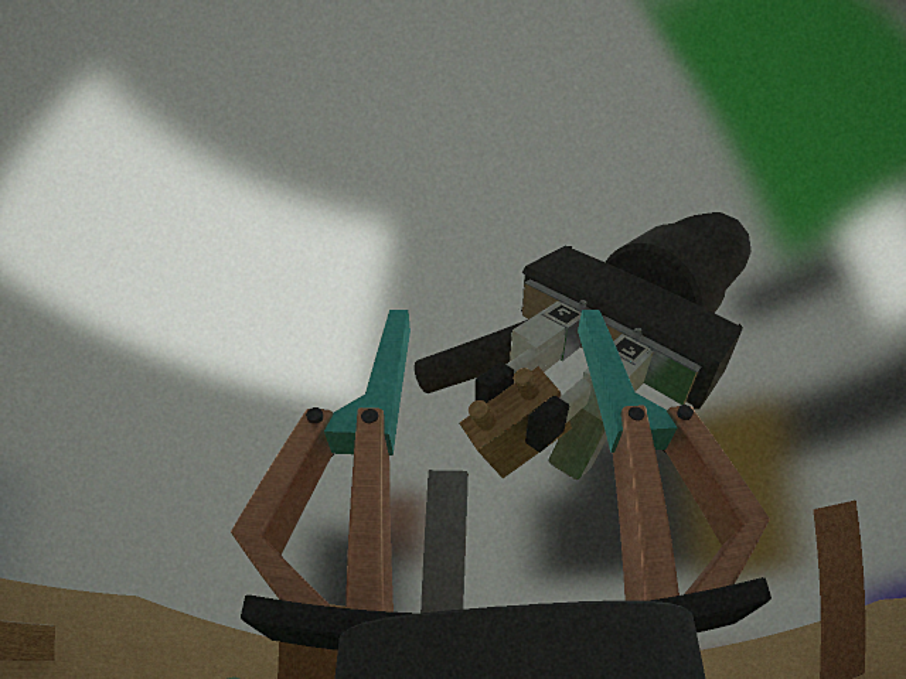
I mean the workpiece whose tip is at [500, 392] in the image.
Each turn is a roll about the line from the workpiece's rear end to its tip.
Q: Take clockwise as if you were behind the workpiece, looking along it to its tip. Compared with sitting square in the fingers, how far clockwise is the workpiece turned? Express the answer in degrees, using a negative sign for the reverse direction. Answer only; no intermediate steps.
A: -16
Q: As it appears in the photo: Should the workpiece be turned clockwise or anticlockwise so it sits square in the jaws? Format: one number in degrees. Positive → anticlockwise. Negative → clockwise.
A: +16
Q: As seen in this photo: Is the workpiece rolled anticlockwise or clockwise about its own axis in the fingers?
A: Clockwise
